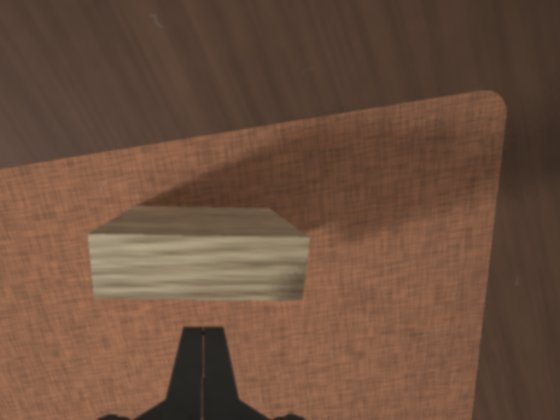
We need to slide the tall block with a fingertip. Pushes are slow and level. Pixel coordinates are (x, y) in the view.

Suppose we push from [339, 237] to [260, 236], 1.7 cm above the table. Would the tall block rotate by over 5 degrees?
No.

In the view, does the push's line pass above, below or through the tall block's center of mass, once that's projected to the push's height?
Through it

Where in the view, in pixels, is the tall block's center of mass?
[201, 243]

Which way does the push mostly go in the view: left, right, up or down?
left
